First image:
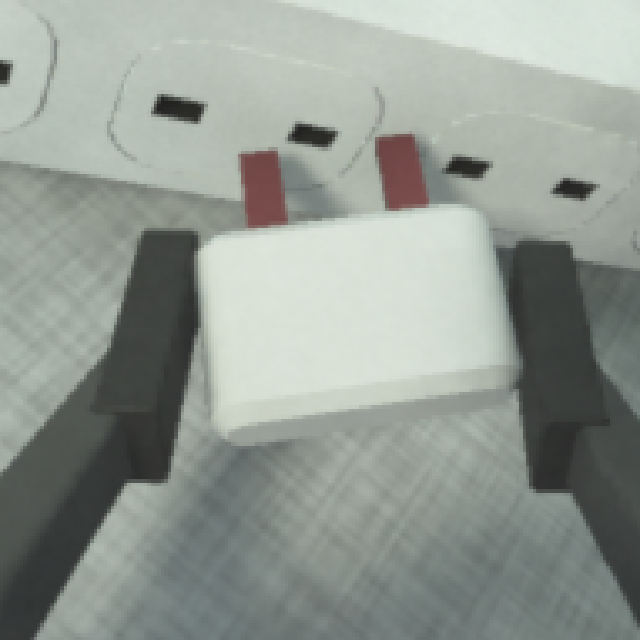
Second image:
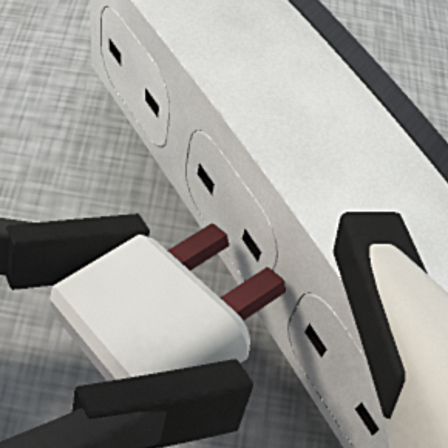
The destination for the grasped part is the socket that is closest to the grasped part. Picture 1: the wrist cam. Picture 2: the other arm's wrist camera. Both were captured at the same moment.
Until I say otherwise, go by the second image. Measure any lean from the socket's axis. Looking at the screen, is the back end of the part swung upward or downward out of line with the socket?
downward
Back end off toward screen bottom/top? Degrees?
Toward screen bottom, 7°
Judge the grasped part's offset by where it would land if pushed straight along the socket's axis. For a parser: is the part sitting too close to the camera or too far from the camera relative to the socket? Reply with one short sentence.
It is too close to the camera.
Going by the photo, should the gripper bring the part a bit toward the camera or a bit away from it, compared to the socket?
A bit away from the camera, 5.7 mm.
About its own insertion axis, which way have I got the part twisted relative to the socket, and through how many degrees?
Counterclockwise, through 23 degrees.
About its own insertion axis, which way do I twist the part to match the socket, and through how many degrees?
Clockwise, through 23 degrees.
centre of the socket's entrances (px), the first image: (247, 122)
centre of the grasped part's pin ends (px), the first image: (326, 147)
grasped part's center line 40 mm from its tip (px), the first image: (365, 381)
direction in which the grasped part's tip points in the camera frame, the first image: [-0.17, -0.86, 0.48]
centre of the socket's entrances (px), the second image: (228, 211)
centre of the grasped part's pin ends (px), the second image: (248, 255)
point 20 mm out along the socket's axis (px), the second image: (158, 242)
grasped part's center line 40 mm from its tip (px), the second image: (110, 343)
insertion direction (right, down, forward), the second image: [0.89, -0.39, 0.25]
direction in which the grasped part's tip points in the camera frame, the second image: [0.83, -0.50, 0.25]
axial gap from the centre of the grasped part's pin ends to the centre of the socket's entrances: 2.2 mm
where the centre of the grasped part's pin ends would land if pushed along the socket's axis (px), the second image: (256, 251)
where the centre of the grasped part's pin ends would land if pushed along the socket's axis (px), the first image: (326, 137)
